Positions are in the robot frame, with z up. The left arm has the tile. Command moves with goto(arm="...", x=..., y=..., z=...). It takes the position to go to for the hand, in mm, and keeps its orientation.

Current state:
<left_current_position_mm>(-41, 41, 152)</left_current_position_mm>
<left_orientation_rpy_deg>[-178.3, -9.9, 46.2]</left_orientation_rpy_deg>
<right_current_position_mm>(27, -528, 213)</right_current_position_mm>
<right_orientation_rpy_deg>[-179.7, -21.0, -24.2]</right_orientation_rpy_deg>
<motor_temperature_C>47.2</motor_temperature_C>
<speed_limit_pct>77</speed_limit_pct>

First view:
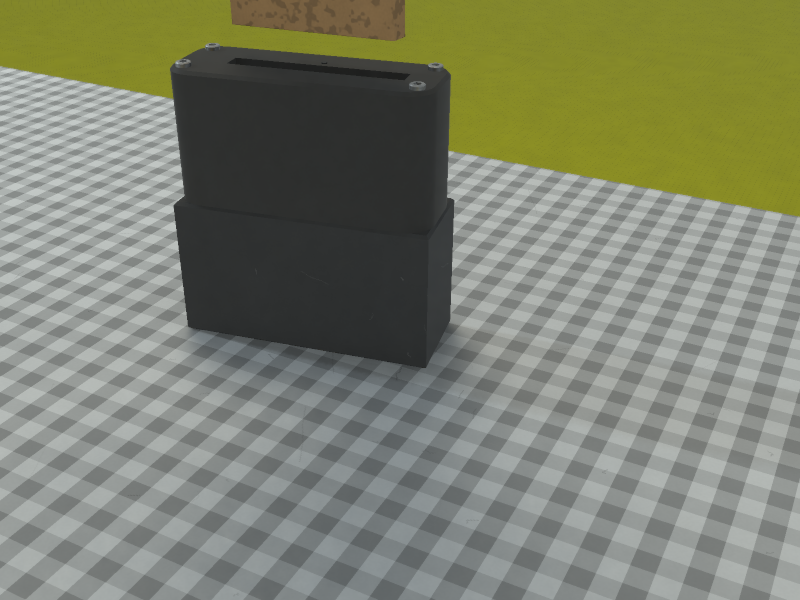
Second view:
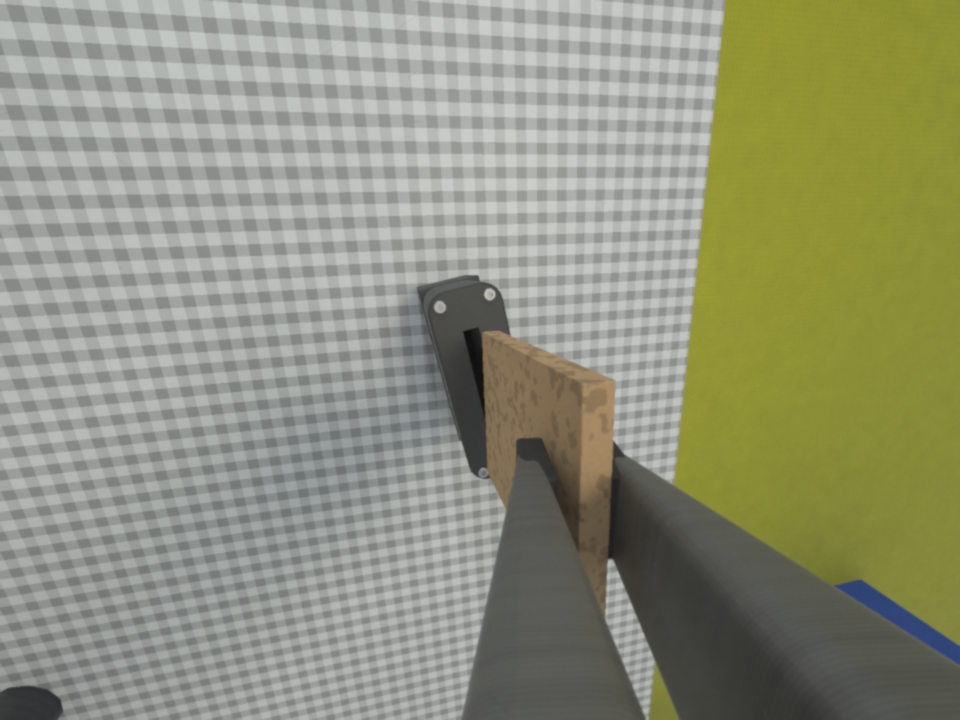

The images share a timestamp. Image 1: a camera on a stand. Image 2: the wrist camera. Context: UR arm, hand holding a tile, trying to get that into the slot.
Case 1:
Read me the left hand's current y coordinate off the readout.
41 mm
